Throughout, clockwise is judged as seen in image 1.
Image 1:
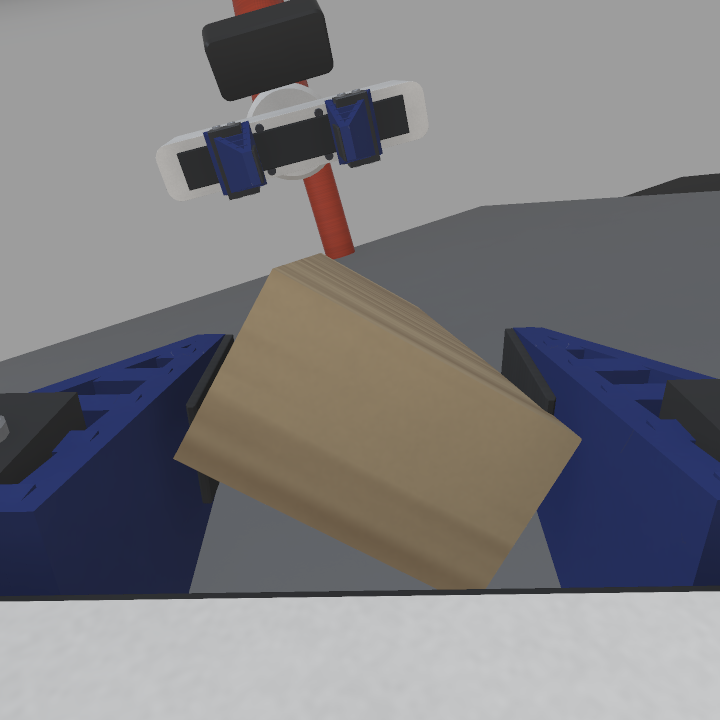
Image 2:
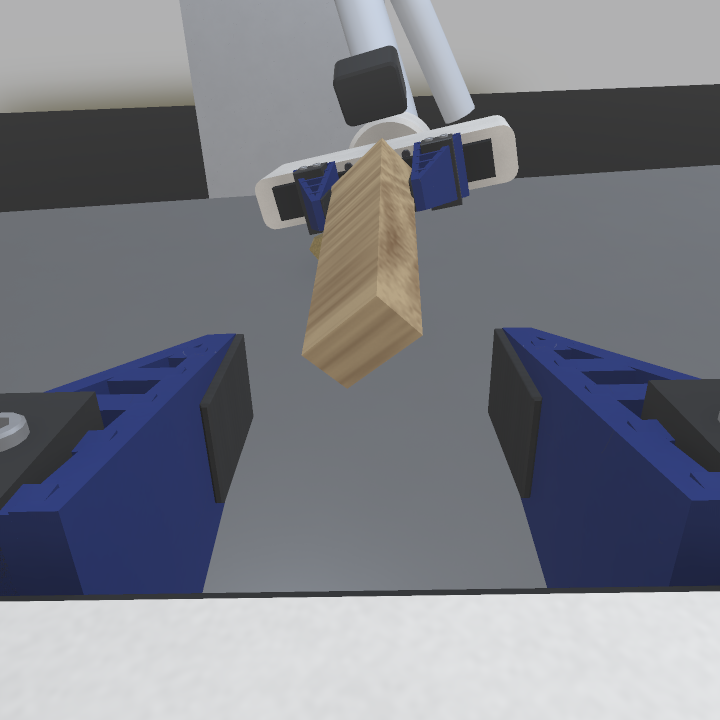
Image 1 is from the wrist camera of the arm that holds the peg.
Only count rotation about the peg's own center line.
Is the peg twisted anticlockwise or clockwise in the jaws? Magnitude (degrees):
clockwise, 30°
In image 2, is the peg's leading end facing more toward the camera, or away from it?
toward
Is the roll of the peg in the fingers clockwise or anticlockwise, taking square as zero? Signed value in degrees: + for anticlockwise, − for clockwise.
-30
